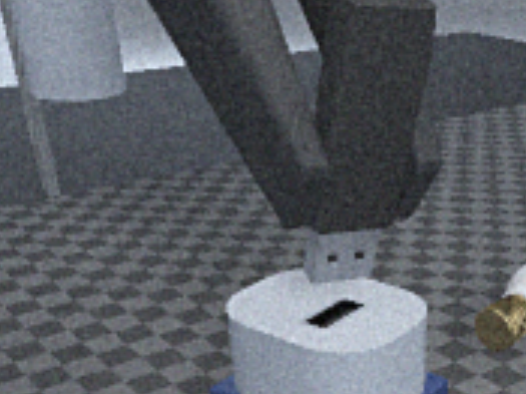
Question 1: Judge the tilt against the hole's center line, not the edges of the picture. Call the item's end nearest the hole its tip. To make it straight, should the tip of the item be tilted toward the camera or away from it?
The tip should be tilted 14° toward the camera.
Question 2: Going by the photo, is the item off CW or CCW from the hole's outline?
It's off 29° CW.
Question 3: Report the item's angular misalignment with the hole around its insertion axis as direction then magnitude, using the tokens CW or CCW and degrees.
CW 29
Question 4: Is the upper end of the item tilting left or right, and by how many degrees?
Right, 10 degrees
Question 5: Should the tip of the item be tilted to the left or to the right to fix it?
The tip should be tilted to the right.
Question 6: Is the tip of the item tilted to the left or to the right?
The tip is tilted to the left.
